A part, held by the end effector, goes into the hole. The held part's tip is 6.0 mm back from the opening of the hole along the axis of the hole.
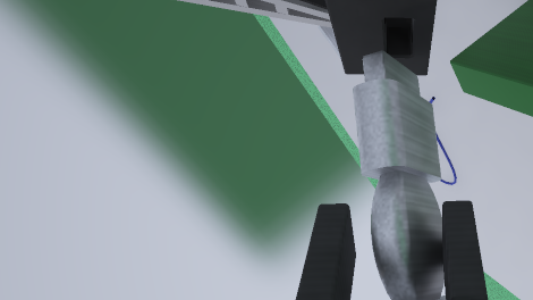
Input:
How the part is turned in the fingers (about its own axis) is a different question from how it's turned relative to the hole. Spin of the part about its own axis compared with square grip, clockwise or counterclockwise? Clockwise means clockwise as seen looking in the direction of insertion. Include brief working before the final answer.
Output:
Across its leading end, its midline runs from [382, 69] to [401, 63]
Square in the fingers, that would run from [380, 67] to [402, 65]
So it's rolled about 26° counterclockwise
Final answer: Counterclockwise

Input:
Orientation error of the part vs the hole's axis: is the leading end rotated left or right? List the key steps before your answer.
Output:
Leading end at [391, 66]
50 mm back along its center line: [415, 274]
If it were straight, that would be at [396, 276]
The difference has a component of 19.4 px right
At about 4.39 px/mm, that's 19.4 / 4.39 = 4.4 mm
Its rear end leans asin(4.4 / 50) = 5° that way, so its leading end points left
Final answer: Left

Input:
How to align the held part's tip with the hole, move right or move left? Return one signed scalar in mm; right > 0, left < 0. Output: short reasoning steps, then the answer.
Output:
Leading end at [391, 66], hole at [399, 39]
Gap along the axis ≈ 6.0 mm
Pushed straight in, it lands at [391, 42]
Its miss has a component of 8.1 px left
Scale that way ≈ 4.21 px/mm
Offset = 8.1 / 4.21 = 1.9 mm
Final answer: 1.9

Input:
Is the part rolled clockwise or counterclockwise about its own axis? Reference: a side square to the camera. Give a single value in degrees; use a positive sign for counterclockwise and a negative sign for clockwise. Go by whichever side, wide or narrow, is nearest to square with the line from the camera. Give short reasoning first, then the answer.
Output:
Across its leading end, its midline runs from [382, 69] to [401, 63]
Square to the camera, that would run from [380, 67] to [402, 65]
So it's rolled about 26° counterclockwise
Final answer: 26

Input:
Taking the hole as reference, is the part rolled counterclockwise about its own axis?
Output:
Yes

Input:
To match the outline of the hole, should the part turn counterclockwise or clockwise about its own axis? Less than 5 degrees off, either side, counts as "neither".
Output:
Clockwise

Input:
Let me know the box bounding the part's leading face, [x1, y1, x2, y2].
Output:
[362, 50, 417, 80]

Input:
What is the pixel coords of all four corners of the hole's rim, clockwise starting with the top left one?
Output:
[384, 18], [413, 19], [411, 57], [386, 56]

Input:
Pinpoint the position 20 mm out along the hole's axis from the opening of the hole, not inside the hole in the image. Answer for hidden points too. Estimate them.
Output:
[401, 121]
